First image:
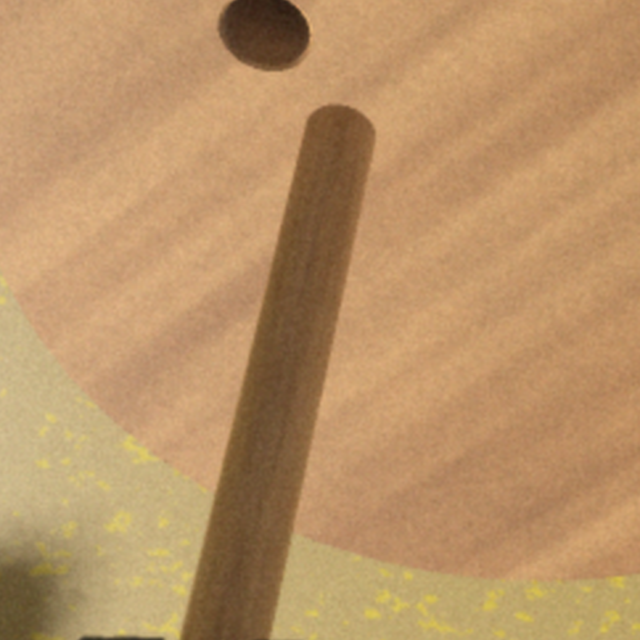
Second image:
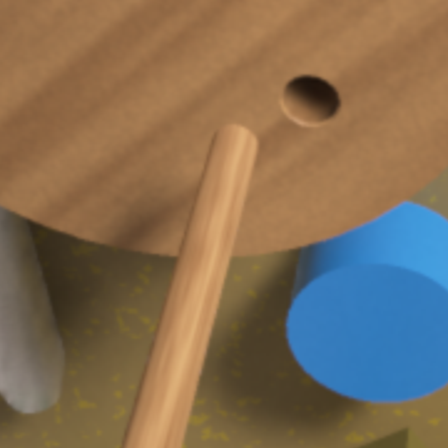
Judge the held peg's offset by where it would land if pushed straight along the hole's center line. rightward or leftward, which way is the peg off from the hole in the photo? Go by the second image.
leftward
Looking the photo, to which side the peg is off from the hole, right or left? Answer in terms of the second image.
Left
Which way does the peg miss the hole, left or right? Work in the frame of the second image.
left
